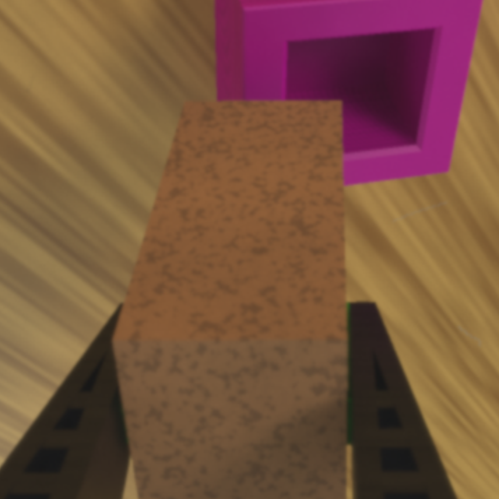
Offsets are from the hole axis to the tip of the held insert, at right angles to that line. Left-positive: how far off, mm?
20 mm

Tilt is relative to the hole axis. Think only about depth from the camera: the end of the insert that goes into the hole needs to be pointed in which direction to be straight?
Toward the camera

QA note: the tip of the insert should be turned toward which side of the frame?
Left

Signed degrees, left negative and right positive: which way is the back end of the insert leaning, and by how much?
-11°

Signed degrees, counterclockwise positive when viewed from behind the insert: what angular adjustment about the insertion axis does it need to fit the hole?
-3
